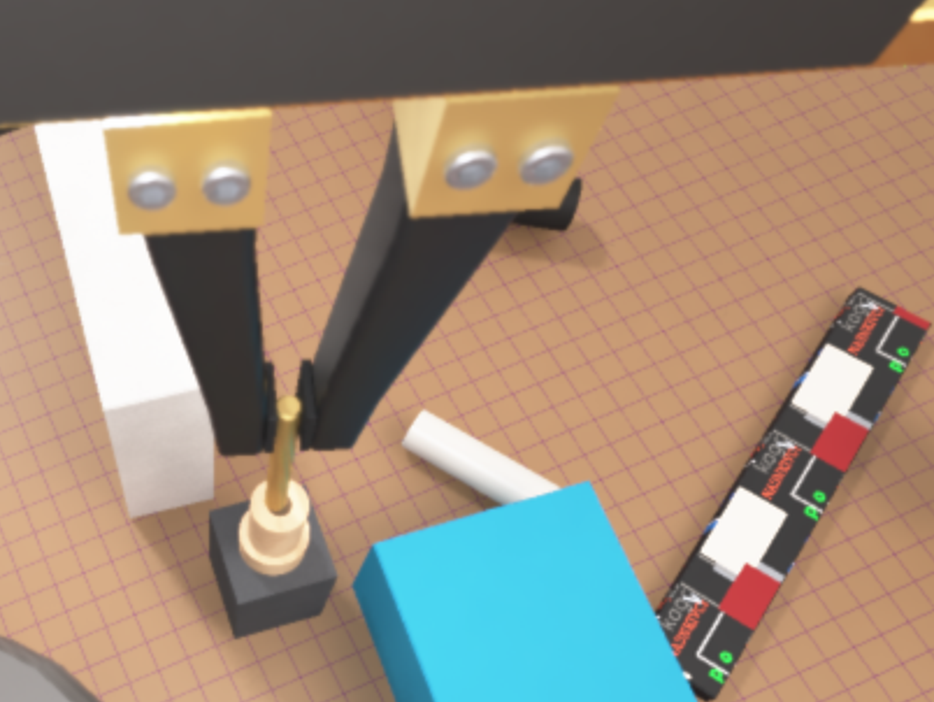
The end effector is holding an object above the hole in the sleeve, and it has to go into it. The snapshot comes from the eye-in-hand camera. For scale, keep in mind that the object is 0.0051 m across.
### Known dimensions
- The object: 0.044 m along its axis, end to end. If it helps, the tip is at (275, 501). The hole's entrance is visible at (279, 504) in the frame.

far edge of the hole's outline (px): (281, 493)
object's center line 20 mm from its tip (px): (280, 463)
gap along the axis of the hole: 4 mm
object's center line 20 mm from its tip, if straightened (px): (281, 464)
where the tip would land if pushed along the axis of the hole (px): (274, 507)
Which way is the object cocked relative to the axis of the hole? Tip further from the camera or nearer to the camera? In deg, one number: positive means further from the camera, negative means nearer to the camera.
-1
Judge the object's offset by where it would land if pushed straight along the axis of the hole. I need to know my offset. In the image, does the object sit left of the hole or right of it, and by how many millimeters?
Left of it, 1 mm
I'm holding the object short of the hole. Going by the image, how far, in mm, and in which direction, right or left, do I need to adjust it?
1 mm, right
